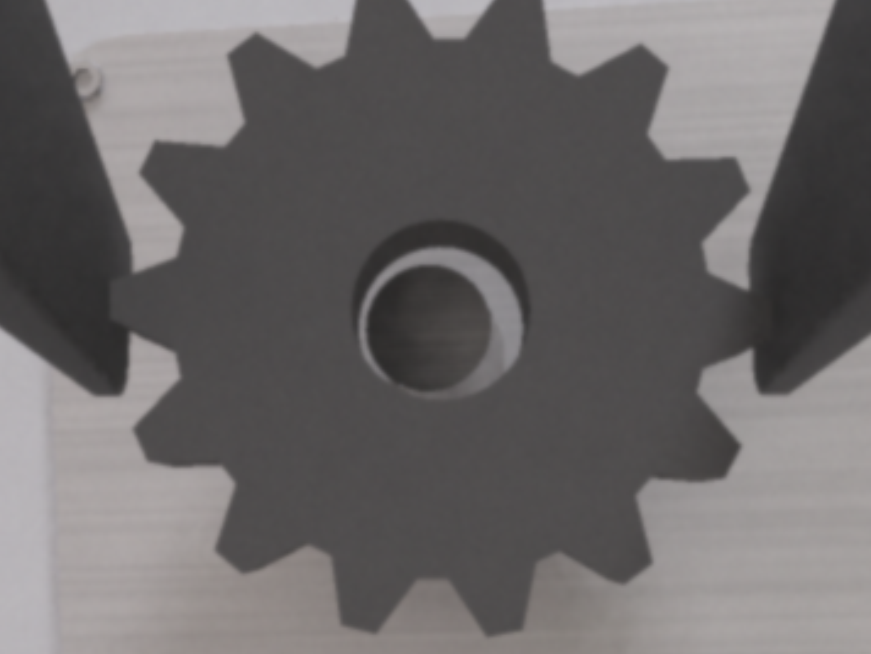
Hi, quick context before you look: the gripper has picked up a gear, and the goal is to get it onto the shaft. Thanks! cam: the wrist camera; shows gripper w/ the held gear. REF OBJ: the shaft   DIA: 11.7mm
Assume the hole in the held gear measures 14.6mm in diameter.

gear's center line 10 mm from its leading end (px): (440, 314)
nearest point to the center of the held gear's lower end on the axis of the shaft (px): (424, 324)
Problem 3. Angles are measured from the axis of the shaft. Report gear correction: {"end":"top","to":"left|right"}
{"end":"top","to":"left"}
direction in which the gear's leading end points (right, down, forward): [0.00, -0.03, 1.00]
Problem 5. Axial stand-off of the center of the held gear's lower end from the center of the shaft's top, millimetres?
Unclear from nearly end-on: roughly 0 to 15 mm. A side view would help.
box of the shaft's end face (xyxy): [365, 264, 491, 391]
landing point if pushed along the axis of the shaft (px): (443, 333)
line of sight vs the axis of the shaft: 9°
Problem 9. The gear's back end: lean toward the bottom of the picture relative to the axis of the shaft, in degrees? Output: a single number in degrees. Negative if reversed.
0
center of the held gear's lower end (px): (440, 329)
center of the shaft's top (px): (428, 328)
